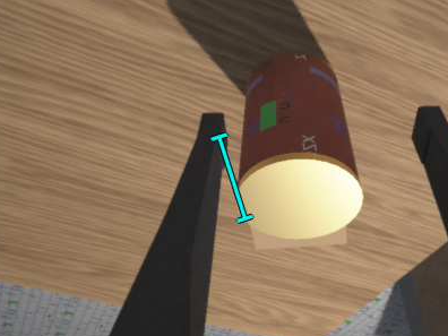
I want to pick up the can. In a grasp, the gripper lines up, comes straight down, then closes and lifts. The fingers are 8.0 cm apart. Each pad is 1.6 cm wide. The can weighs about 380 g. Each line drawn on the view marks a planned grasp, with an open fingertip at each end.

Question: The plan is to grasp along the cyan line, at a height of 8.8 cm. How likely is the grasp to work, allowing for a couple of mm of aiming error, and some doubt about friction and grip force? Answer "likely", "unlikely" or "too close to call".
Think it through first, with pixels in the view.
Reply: Open fingertips: (219, 136) and (245, 218)
Way in: clear.
The fingers overlap it by 2.2 cm from their tips.
They meet a corner or a slope.
That's too steep for friction to hold.
Answer: unlikely
